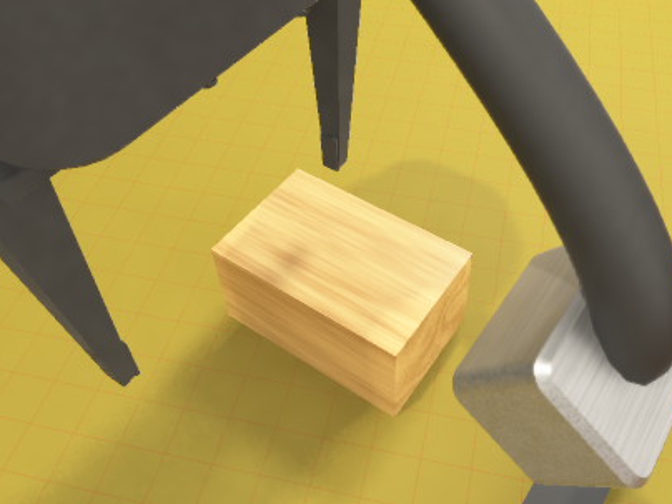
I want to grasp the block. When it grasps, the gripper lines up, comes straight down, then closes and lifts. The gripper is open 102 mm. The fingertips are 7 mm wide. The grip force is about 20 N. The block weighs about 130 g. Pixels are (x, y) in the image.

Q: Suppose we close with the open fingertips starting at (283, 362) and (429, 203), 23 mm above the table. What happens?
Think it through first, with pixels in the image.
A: Way in: clear.
The fingers overlap it by 22 mm from their tips.
Width at the pads: 54 mm
Once gripped, the pads press on it head-on.
Weight: about 130 g
Center of mass: (343, 286), 4 mm horizontally from the middle of where it's gripped
The pads can hold that.
Answer: It's held firmly, and lifts cleanly.
